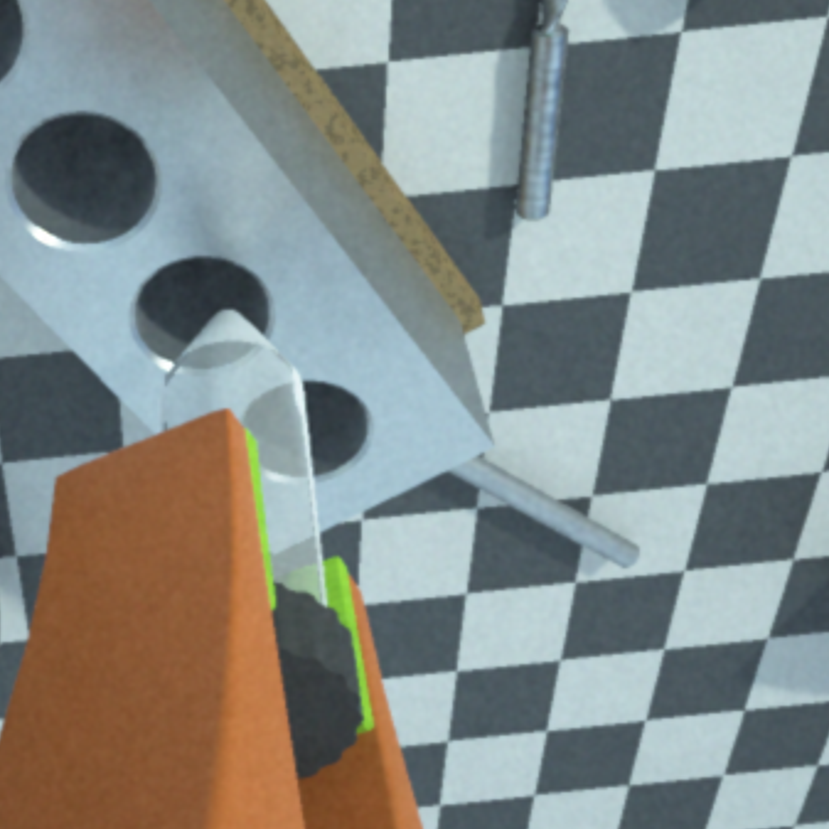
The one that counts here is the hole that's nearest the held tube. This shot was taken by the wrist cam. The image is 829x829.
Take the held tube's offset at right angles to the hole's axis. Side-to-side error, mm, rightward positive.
3.0 mm
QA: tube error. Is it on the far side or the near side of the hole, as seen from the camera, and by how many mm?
Near side, 3.4 mm
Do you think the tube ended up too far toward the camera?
Yes
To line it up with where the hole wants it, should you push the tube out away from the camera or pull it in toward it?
Push out
